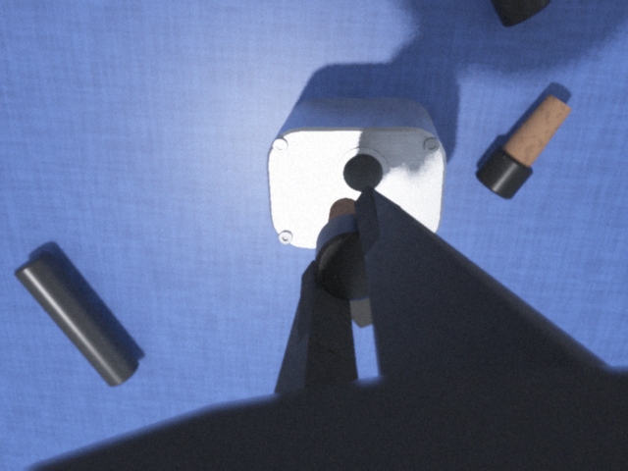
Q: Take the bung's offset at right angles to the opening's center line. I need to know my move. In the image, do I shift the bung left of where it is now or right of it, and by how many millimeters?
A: Right of it, 4.3 mm

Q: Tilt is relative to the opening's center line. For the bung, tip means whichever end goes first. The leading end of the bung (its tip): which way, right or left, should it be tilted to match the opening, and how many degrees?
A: Right, 5°

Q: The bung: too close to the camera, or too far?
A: Too far

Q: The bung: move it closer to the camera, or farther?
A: Closer

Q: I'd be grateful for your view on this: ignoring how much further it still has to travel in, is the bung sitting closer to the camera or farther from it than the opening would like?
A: farther

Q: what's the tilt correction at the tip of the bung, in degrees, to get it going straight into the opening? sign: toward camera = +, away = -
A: +4°
